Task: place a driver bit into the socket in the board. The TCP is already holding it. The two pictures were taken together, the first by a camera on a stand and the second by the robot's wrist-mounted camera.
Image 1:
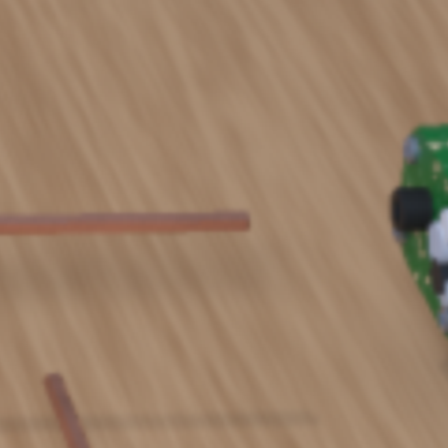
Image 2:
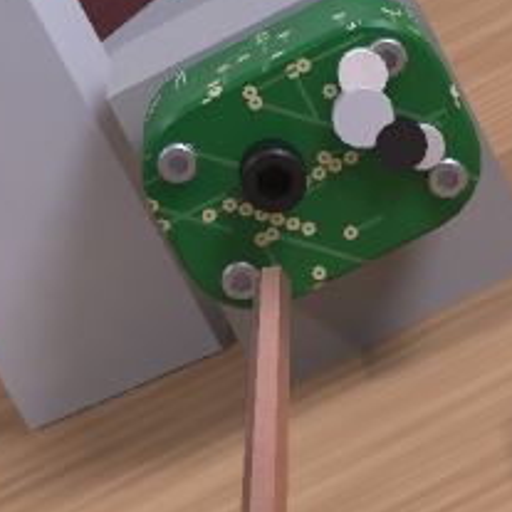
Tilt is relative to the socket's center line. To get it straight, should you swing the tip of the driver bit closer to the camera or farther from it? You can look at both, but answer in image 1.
farther
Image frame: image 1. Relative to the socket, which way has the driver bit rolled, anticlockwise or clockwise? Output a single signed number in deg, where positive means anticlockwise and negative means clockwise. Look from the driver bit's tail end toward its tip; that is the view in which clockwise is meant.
-22
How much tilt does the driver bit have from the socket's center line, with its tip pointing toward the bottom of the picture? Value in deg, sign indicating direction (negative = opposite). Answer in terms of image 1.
+2
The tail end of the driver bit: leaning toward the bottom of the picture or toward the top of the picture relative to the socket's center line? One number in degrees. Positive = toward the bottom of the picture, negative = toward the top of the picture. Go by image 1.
-2
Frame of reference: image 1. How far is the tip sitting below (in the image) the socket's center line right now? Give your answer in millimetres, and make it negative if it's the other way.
+0.5
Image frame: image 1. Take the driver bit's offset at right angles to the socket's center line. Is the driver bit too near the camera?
No
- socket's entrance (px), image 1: x=395, y=210
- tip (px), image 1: x=248, y=221
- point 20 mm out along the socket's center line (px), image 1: x=279, y=216
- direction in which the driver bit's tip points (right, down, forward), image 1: [1.00, -0.01, 0.09]
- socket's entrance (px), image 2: x=274, y=182
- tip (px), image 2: x=272, y=280
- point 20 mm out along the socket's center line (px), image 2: x=283, y=235
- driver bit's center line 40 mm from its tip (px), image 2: x=266, y=446
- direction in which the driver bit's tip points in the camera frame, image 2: [0.06, -0.30, 0.95]
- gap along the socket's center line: 24.3 mm
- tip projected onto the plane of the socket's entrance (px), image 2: x=261, y=211
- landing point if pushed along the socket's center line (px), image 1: x=389, y=213
